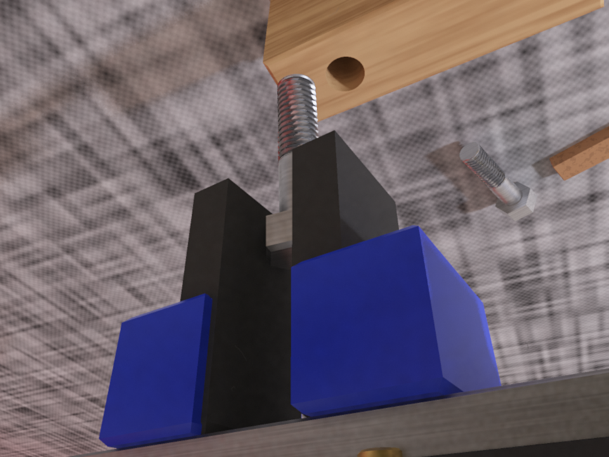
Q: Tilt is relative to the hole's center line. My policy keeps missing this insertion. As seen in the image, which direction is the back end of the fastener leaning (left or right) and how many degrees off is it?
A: Right, 2 degrees
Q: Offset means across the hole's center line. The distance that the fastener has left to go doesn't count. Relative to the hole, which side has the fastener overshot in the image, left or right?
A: Left
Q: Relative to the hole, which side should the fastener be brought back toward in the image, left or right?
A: Right
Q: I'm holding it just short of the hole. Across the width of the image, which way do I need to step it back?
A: To the right.
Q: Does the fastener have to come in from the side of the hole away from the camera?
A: No
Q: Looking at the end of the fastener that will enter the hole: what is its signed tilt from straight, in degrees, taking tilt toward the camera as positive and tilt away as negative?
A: 16°
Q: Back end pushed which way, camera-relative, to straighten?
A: Toward the camera.
